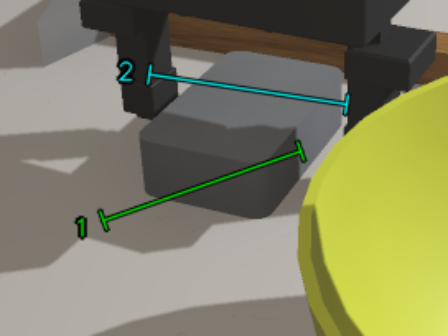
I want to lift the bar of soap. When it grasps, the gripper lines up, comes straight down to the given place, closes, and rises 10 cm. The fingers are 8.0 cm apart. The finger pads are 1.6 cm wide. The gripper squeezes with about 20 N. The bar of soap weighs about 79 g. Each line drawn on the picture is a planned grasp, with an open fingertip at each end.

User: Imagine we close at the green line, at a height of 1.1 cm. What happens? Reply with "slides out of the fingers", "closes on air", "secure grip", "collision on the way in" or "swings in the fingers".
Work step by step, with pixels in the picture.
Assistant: Open fingertips: (103, 220) and (300, 151)
Way in: a finger hits the bar of soap at (289, 113).
Answer: collision on the way in
